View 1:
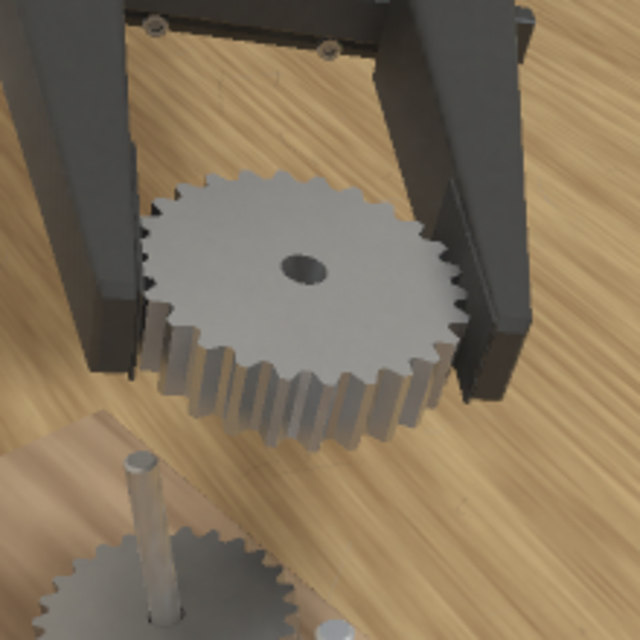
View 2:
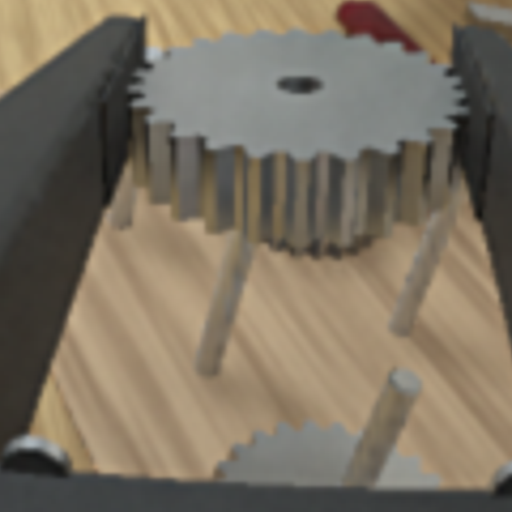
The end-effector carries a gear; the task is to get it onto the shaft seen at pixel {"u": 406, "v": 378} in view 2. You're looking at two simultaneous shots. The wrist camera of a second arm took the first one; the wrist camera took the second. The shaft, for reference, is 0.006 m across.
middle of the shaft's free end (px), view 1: (140, 459)
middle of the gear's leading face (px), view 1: (289, 337)
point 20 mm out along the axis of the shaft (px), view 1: (124, 363)
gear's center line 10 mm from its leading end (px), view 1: (300, 284)
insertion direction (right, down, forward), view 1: [0.01, 0.71, 0.71]
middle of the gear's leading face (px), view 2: (297, 161)
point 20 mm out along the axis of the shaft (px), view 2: (447, 286)
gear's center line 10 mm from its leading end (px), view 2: (299, 101)
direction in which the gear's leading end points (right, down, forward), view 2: [0.00, 0.94, 0.34]
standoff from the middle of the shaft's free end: 29.3 mm
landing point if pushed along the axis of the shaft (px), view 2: (253, 304)
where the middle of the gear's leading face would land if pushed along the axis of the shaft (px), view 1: (298, 483)

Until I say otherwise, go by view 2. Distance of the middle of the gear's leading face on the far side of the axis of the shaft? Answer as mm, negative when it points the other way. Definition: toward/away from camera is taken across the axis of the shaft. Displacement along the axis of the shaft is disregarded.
4.6

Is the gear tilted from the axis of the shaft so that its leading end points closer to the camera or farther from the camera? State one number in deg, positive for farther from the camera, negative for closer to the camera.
-3

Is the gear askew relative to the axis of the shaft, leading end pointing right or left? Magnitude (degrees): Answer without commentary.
right, 13°

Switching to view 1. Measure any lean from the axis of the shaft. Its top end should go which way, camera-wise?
Away from the camera.

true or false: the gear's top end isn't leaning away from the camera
true

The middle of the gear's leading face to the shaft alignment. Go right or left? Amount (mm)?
left, 26.3 mm

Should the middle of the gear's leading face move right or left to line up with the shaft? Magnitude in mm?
left, 26.3 mm
